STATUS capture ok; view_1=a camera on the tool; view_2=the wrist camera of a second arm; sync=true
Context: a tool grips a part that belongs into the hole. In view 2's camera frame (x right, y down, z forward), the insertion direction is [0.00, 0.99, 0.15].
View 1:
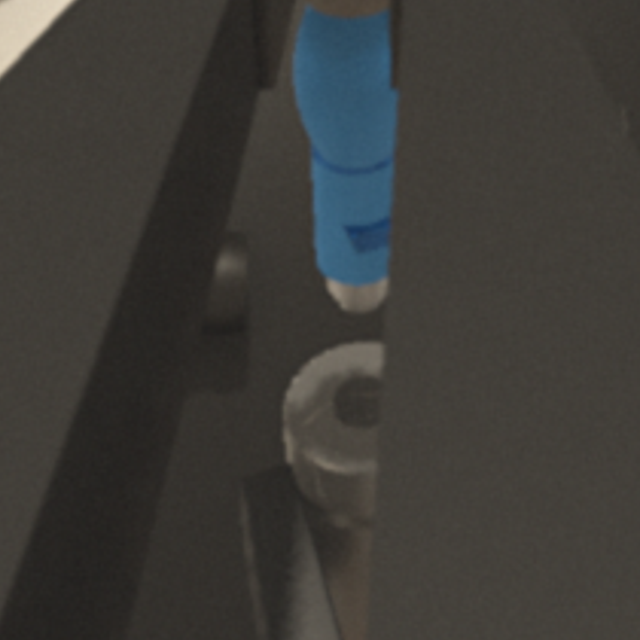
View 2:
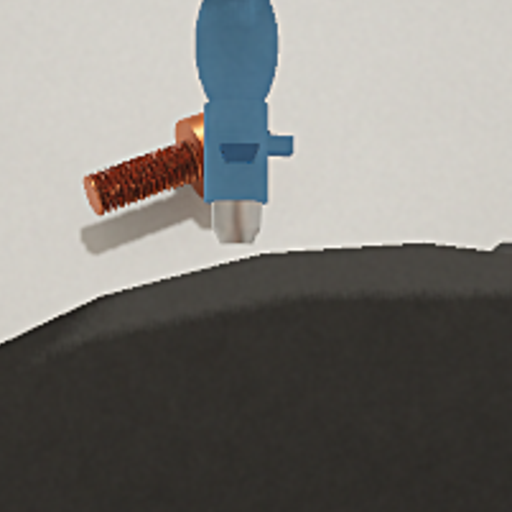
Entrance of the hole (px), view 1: [363, 401]
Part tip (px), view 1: [360, 297]
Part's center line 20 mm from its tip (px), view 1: [356, 145]
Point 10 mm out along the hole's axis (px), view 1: [361, 334]
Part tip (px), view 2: [236, 244]
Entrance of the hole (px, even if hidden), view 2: [236, 353]
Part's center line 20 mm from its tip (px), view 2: [236, 103]
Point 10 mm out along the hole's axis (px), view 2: [236, 282]
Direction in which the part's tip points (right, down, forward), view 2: [0.00, 0.99, 0.15]
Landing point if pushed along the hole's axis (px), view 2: [236, 353]
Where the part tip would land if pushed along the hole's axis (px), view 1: [363, 401]

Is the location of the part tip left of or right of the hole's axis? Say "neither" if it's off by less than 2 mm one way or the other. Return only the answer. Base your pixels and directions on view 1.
neither

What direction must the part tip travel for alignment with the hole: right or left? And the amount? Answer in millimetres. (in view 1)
0.0 mm
